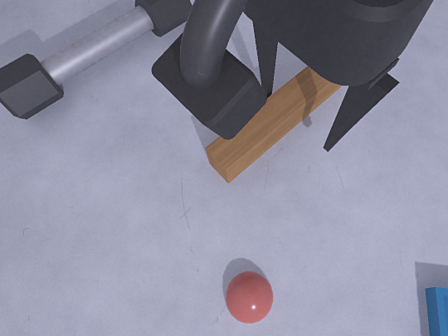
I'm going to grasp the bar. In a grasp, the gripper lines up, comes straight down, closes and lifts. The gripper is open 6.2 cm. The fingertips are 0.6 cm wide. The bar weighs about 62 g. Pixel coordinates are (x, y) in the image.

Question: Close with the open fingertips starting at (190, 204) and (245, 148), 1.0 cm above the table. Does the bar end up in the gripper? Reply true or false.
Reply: false
